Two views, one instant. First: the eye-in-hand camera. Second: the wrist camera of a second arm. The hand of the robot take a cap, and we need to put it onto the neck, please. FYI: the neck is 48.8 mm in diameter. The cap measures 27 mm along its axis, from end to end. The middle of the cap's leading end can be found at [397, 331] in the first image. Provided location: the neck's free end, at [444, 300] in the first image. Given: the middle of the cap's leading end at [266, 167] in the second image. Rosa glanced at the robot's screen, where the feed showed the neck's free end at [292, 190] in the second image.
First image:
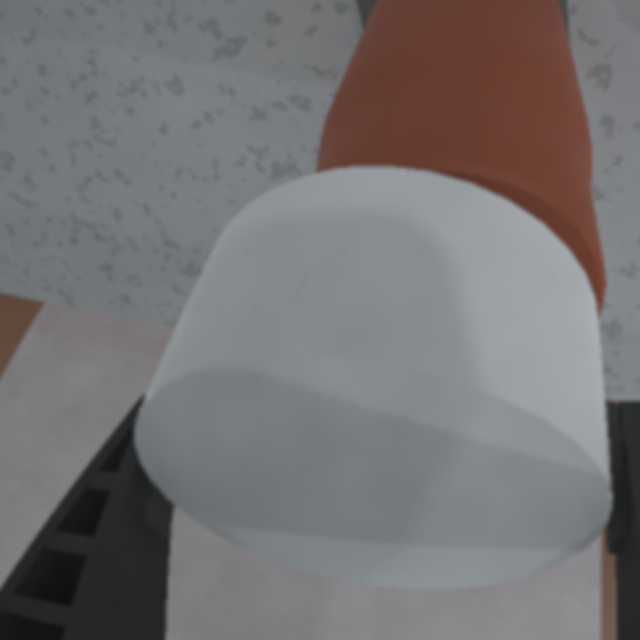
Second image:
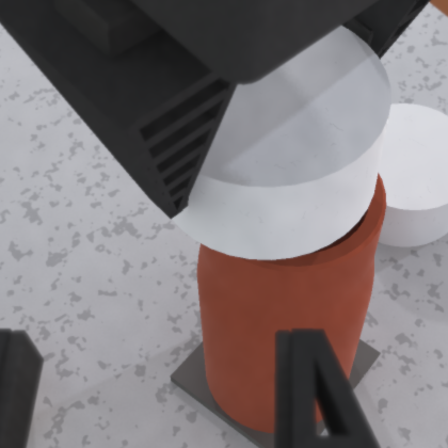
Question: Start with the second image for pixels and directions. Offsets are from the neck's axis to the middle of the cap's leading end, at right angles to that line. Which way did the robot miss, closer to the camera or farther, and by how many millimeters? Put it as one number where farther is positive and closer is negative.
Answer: -1.5 mm
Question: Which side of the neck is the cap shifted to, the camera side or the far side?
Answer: The camera side, 1.5 mm.
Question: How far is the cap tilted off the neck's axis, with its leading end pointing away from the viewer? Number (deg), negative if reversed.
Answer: 1.7
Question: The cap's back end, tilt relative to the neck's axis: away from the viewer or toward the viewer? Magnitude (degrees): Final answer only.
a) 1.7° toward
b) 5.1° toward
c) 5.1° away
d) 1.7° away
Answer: a
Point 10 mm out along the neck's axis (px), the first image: [440, 352]
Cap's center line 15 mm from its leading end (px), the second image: [266, 125]
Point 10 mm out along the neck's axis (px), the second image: [294, 164]
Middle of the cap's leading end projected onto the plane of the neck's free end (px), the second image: [265, 193]
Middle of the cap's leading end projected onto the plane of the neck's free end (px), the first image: [404, 280]
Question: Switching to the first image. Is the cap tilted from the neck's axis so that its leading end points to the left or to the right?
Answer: Right
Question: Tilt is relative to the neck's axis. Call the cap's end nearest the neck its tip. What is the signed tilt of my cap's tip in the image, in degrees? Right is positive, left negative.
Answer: 2.3°
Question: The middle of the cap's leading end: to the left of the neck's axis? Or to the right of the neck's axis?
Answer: Left
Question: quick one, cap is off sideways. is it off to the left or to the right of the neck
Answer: to the left
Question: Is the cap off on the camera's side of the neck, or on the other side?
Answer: the camera's side
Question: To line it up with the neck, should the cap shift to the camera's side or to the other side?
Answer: the other side
